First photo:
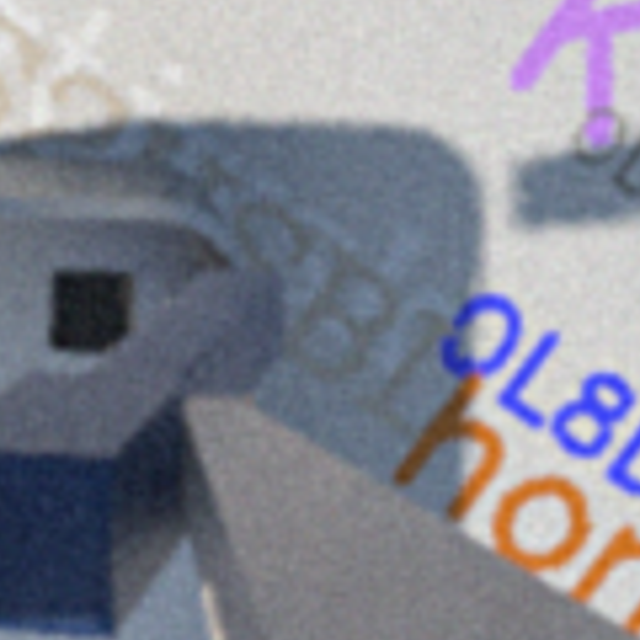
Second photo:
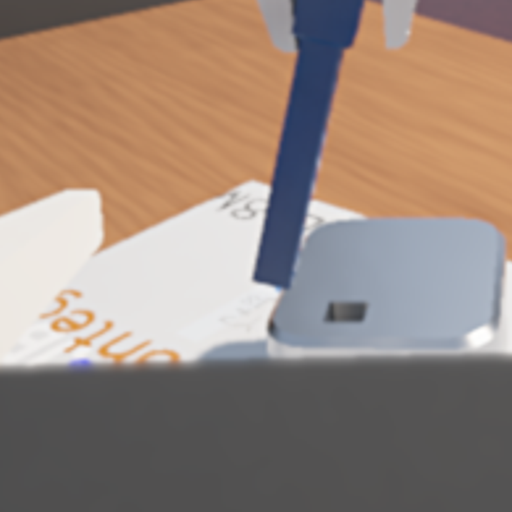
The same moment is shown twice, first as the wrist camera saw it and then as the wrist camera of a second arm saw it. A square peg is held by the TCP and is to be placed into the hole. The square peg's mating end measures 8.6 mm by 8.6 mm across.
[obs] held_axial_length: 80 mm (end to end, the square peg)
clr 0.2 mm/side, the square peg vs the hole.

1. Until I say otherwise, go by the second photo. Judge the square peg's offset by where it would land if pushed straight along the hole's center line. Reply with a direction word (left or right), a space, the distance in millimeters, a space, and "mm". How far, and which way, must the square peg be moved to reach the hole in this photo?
right 14.8 mm
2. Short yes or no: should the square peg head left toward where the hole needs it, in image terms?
No
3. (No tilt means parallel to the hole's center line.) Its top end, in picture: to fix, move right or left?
left
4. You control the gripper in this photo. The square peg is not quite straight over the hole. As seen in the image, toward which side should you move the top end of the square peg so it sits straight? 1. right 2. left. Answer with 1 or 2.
2
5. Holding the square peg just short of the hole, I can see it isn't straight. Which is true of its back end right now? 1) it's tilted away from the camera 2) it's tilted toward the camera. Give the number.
2
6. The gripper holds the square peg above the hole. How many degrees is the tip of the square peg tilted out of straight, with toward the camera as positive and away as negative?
-4°
